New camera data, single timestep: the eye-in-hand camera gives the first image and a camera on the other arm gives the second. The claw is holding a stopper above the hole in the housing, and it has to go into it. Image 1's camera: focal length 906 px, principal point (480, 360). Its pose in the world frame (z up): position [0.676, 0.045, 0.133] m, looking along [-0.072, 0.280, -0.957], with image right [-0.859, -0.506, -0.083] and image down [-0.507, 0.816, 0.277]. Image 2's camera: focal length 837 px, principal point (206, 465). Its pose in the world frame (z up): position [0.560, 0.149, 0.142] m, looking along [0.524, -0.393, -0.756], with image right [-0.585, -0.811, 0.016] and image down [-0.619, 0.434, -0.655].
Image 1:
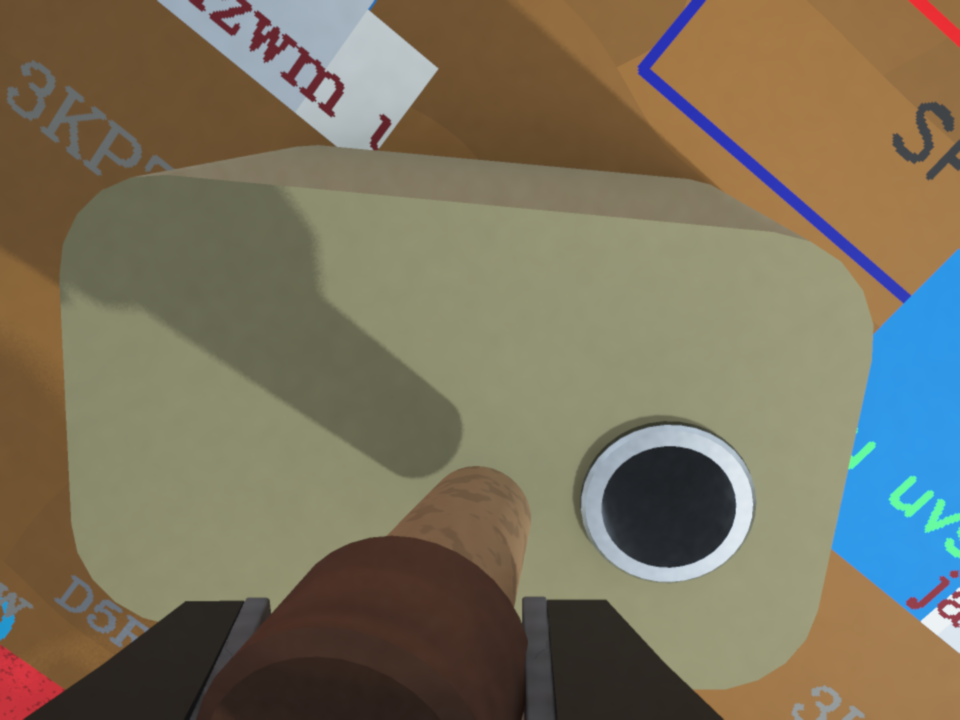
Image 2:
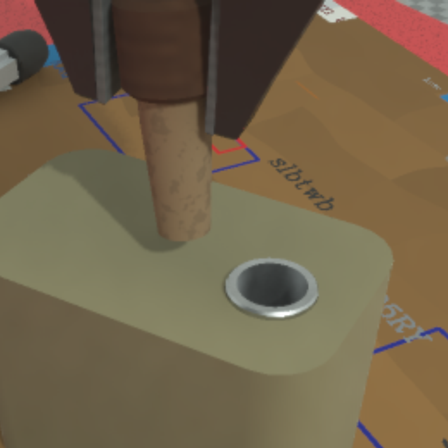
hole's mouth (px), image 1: (668, 508)
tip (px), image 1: (479, 515)
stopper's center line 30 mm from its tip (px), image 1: (376, 708)
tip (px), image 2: (184, 228)
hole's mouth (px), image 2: (272, 284)
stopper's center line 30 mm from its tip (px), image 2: (169, 40)
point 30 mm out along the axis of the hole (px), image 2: (287, 114)
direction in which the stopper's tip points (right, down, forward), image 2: [0.05, 0.74, 0.67]
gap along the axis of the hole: 5.5 mm
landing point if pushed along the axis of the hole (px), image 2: (184, 255)
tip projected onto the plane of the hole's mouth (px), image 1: (484, 489)
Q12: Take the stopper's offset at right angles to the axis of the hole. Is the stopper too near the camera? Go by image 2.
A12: No
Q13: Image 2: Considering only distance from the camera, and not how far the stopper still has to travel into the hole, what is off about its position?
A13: It is too far from the camera
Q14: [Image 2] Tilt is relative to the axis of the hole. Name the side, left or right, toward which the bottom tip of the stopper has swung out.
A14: right
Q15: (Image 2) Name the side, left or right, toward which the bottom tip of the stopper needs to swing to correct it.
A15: left
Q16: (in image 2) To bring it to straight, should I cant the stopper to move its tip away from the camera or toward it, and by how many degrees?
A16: Tip away from the camera, 7°
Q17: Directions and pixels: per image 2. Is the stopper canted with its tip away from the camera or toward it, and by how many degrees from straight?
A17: Tip toward the camera, 7°
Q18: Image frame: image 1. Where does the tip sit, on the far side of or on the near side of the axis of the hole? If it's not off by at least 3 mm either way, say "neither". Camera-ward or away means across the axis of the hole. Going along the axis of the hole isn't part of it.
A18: neither
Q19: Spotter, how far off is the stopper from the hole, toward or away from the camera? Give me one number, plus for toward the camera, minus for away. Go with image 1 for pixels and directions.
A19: +2.4 mm
